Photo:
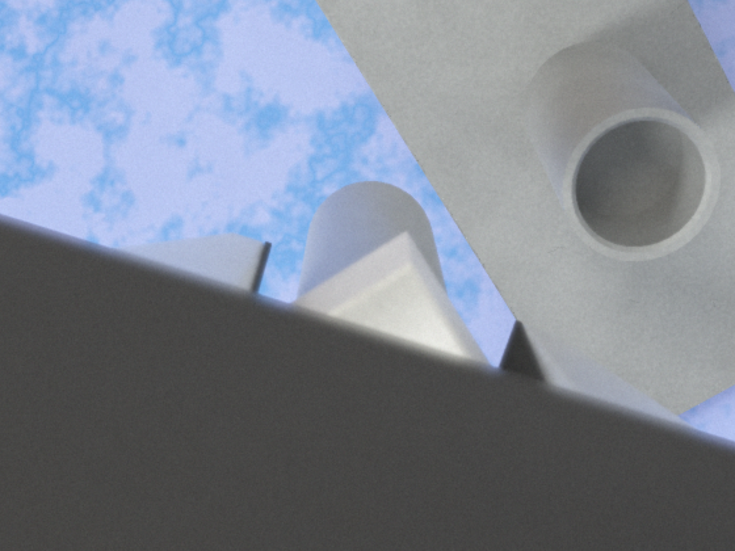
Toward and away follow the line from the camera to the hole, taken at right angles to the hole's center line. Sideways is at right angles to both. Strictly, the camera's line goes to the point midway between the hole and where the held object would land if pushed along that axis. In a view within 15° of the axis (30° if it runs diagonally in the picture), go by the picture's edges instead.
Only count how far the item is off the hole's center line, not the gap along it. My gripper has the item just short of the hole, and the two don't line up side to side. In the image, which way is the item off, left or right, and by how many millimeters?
Left, 42.5 mm

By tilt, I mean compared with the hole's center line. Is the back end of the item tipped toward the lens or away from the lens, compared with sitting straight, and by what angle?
Toward the lens, 6.8°
